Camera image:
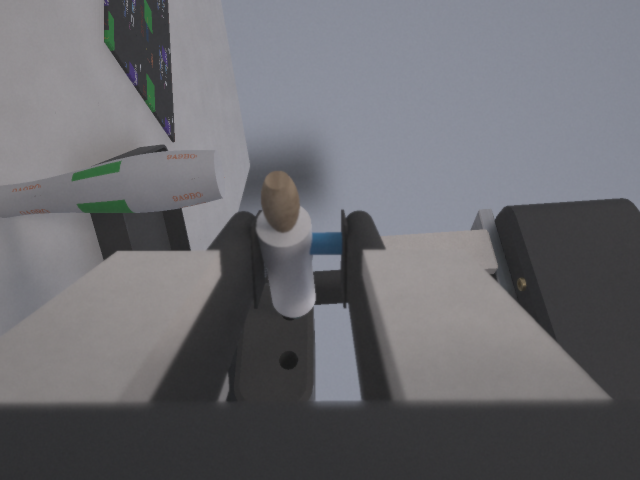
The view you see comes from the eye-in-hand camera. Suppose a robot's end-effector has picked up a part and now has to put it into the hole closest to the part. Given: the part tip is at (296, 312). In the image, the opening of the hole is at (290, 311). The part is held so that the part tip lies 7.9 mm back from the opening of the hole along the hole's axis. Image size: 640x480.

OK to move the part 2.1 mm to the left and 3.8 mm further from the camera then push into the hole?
No. Swing the part's back end 2.1 degrees nearer to the camera, pivoting on its tip. Then make that move, and push it straight in.
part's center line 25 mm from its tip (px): (291, 277)
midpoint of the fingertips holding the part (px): (302, 247)
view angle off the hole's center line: 23.2 degrees
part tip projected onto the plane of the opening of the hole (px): (297, 320)
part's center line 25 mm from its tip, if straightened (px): (291, 279)
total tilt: 2.1 degrees
